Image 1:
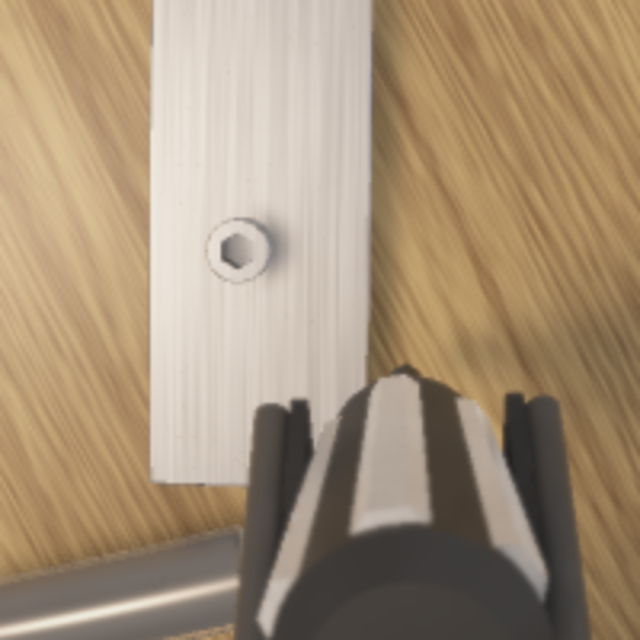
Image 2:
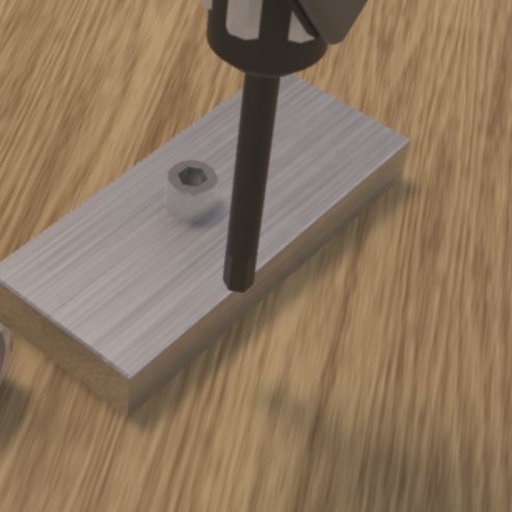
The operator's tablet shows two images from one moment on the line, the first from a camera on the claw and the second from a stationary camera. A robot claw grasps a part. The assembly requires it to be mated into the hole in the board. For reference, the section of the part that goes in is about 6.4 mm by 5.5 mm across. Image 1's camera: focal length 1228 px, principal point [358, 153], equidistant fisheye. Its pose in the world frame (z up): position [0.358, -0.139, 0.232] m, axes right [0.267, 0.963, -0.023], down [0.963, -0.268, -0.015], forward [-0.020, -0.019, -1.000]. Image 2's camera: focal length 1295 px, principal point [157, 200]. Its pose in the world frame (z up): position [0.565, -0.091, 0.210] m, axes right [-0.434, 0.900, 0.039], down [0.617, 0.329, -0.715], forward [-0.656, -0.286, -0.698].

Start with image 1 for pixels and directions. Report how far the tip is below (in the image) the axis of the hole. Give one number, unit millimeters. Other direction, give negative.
22.7
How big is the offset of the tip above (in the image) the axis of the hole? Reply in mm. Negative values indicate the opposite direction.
-22.7
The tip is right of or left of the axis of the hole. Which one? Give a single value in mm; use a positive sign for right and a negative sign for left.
30.8
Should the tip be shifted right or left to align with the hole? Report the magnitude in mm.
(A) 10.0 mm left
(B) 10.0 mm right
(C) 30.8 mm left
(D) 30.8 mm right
C
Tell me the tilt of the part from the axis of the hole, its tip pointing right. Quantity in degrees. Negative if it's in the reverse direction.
1
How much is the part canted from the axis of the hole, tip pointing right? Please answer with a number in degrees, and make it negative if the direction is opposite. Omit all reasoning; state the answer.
1
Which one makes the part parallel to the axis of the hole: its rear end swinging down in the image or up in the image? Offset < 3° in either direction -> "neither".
neither
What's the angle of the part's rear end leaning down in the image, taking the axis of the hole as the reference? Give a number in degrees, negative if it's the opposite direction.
-1
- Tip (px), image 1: [405, 380]
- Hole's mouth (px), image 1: [237, 251]
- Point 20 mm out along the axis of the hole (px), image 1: [222, 258]
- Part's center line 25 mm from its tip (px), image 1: [406, 404]
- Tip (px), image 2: [237, 283]
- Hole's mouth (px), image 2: [192, 176]
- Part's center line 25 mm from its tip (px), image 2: [248, 193]
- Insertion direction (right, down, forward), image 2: [-0.04, 0.71, 0.70]
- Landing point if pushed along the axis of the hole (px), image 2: [235, 301]
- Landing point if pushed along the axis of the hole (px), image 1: [405, 374]
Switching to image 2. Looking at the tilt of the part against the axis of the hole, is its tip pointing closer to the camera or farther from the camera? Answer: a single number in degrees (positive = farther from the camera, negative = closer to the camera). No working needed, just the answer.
-1
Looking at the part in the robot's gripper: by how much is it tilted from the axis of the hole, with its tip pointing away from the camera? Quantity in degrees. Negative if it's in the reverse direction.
-1
